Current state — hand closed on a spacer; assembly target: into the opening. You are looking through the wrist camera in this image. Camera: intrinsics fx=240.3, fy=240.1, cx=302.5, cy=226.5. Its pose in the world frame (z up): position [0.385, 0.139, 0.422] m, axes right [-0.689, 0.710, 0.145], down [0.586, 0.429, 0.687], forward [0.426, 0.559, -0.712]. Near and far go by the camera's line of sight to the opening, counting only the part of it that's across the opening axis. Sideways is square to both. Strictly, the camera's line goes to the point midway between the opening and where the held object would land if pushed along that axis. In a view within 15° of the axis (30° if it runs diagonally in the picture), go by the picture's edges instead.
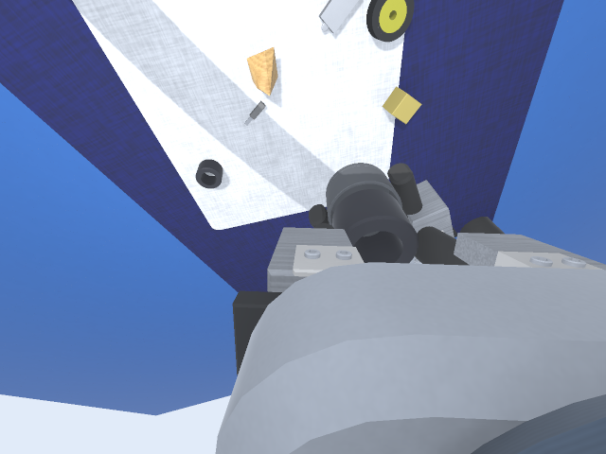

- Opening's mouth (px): [364, 215]
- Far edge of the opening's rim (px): [373, 240]
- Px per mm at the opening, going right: 1.7
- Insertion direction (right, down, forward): [0.03, -0.56, 0.83]
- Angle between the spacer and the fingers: 19°
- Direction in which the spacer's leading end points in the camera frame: [0.03, -0.56, 0.83]
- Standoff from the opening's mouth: 5.3 mm
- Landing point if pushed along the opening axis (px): [364, 215]
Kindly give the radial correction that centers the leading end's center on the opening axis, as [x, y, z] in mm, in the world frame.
[0.0, 0.0, 0.0]
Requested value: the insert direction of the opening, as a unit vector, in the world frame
[0.00, 0.24, -0.97]
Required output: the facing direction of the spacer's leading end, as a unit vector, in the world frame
[0.00, 0.24, -0.97]
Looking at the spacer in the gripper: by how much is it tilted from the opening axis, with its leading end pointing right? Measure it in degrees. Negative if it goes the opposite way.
0
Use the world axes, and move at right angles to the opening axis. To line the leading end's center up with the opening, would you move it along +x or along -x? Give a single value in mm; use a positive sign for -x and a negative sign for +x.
0.0
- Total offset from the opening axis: 0.0 mm
